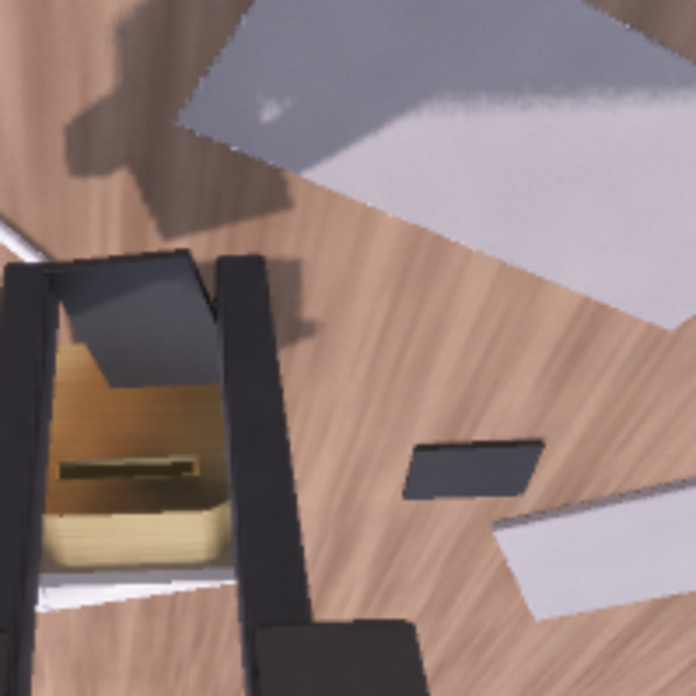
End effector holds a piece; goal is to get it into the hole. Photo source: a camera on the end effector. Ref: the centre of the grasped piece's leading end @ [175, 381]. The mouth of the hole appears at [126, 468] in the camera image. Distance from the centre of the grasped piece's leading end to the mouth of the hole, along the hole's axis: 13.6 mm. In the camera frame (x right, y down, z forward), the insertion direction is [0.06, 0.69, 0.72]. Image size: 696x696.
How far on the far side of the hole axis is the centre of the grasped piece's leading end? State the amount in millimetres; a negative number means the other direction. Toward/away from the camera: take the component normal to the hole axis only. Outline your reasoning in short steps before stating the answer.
Leading end at [175, 381], hole at [126, 468]
Gap along the axis ≈ 13.6 mm
Pushed straight in, it lands at [177, 425]
Its miss has a component of 37.7 px farther from the camera
Scale that way ≈ 4.63 px/mm
Offset = 37.7 / 4.63 = 8.1 mm
So: 8.1

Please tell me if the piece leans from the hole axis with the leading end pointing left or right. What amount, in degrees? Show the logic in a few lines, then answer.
Leading end at [175, 381]
30 mm back along its center line: [117, 268]
If it were straight, that would be at [168, 262]
The difference has a component of 51.1 px left
At about 6.51 px/mm, that's 51.1 / 6.51 = 7.8 mm
Its back end leans asin(7.8 / 30) = 15° that way, so its leading end points right
So: Right, 15°

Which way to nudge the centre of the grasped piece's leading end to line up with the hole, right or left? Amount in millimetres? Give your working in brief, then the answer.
Leading end at [175, 381], hole at [126, 468]
Gap along the axis ≈ 13.6 mm
Pushed straight in, it lands at [177, 425]
Its miss has a component of 54.8 px right
Scale that way ≈ 5.45 px/mm
Offset = 54.8 / 5.45 = 10.1 mm
So: Left, 10.1 mm

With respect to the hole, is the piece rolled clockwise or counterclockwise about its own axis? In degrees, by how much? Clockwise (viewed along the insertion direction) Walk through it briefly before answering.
Across its leading end, its midline runs from [112, 384] to [241, 378]
Matched to the hole, that would run from [111, 394] to [241, 367]
So it's rolled about 11° clockwise
So: Clockwise, 11°

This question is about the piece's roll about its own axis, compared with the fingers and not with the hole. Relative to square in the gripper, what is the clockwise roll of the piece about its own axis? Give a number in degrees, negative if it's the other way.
11

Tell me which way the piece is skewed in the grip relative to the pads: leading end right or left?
Right
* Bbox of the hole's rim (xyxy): [58, 459, 194, 477]
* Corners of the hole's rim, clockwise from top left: [59, 464], [194, 459], [194, 472], [58, 477]
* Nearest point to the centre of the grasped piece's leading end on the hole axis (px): [121, 425]
